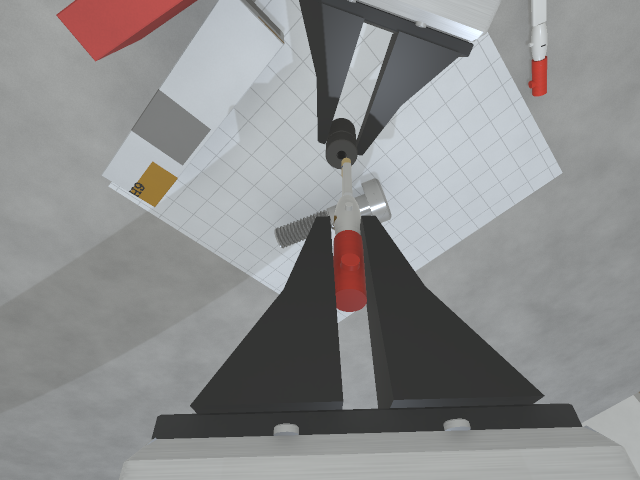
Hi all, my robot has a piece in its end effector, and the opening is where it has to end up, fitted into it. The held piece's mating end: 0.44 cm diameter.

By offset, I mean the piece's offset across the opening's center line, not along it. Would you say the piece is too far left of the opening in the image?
No

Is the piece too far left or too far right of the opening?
right

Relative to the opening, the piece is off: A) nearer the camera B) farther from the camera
A
